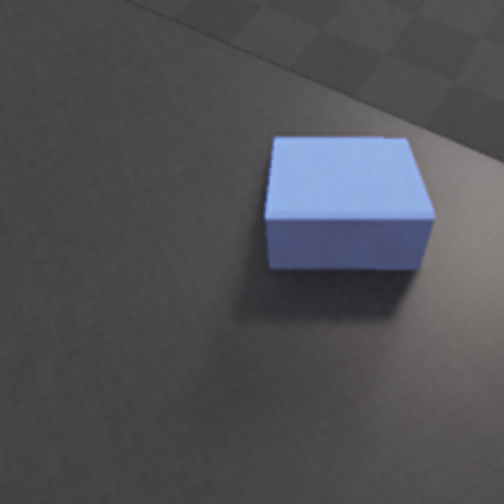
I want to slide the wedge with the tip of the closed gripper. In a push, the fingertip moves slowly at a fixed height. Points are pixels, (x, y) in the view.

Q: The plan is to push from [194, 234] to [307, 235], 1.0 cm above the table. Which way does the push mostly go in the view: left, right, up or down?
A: right

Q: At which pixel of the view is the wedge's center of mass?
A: [344, 201]

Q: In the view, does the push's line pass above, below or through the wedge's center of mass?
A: Below it

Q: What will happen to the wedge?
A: It slides, and turns counterclockwise by about 20° (seen from above).
